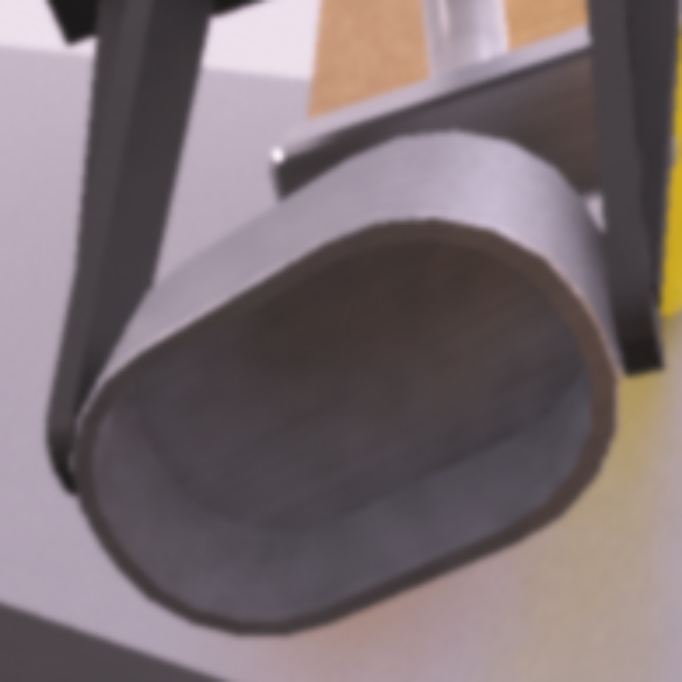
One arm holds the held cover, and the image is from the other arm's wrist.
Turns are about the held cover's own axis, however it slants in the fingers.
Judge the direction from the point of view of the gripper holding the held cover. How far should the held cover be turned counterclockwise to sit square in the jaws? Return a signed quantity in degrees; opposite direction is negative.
16
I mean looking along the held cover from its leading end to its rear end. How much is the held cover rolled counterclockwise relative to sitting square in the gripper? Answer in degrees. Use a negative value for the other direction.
16
